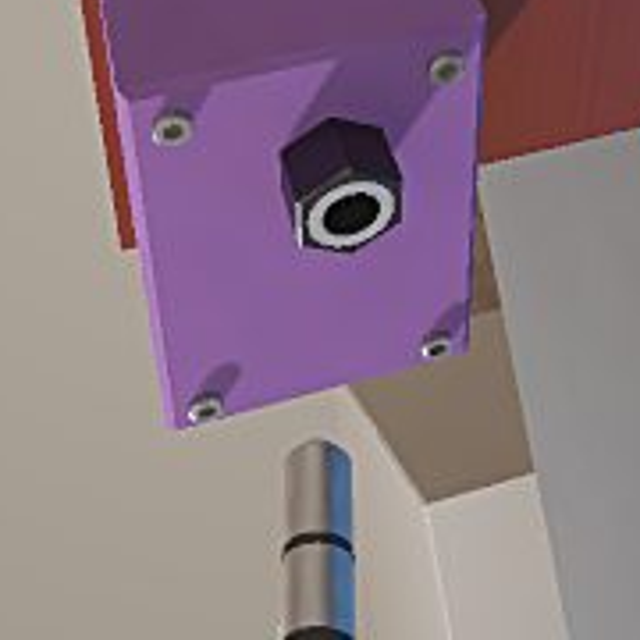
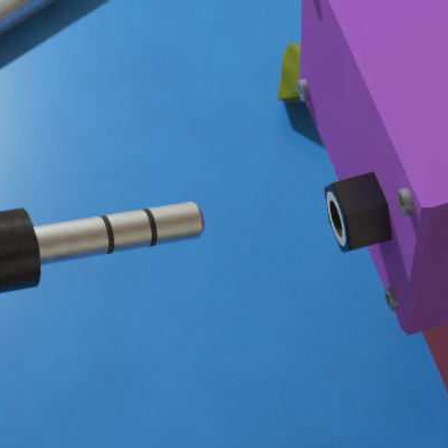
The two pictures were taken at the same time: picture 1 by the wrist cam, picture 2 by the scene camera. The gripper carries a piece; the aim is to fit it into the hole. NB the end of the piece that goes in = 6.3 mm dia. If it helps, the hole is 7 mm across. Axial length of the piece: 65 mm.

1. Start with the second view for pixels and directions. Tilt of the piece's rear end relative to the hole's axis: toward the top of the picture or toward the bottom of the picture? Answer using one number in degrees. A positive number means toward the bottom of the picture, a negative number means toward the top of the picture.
-5
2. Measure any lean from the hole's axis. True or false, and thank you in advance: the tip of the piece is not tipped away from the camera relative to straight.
False
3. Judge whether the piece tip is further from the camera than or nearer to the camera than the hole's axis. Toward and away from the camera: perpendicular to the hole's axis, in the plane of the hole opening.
Nearer
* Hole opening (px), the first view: [351, 214]
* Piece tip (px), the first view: [318, 454]
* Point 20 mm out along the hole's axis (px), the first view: [408, 373]
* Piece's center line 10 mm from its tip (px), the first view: [318, 565]
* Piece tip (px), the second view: [199, 219]
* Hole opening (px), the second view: [336, 218]
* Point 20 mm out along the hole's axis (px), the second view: [230, 248]
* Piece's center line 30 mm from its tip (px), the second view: [28, 247]
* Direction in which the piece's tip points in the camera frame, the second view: [0.89, -0.19, 0.42]
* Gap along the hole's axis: 2.50 cm
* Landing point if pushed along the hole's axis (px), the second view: [337, 181]
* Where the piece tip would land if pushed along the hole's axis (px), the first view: [260, 240]
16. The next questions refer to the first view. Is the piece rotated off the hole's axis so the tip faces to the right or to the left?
Right
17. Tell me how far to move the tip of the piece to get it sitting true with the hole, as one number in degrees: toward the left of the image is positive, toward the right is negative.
14°
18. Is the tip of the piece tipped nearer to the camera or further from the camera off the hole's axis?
Further
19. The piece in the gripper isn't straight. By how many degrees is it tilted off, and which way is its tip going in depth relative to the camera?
6°, tip away from the camera
